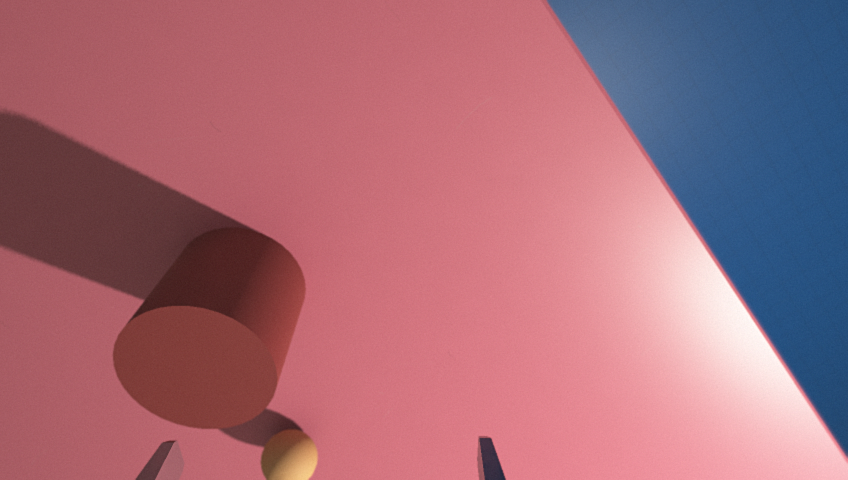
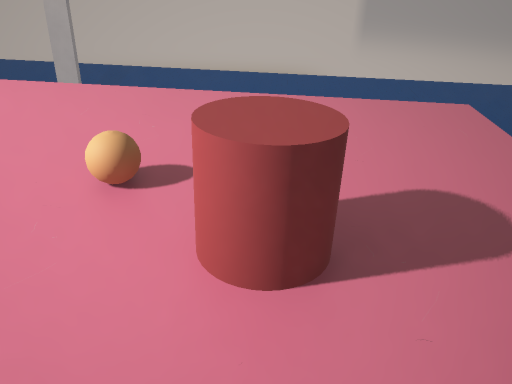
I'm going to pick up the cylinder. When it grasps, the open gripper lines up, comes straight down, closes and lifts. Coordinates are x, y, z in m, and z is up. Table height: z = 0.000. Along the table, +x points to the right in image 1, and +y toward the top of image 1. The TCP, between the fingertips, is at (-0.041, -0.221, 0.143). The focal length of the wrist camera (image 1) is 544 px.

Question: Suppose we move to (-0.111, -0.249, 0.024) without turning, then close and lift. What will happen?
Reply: It's held firmly, and lifts cleanly.
